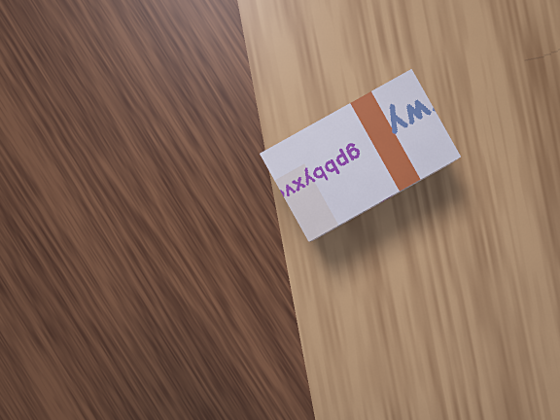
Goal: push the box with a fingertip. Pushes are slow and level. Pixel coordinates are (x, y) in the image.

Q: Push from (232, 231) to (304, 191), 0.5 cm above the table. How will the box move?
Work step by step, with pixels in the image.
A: In the image, it goes mostly right.
The center of mass is at (359, 159).
The push's line passes through the center of mass.
Pushing right, through the center of mass, slides it with almost no turn.
Answer: It slides along with almost no turn.
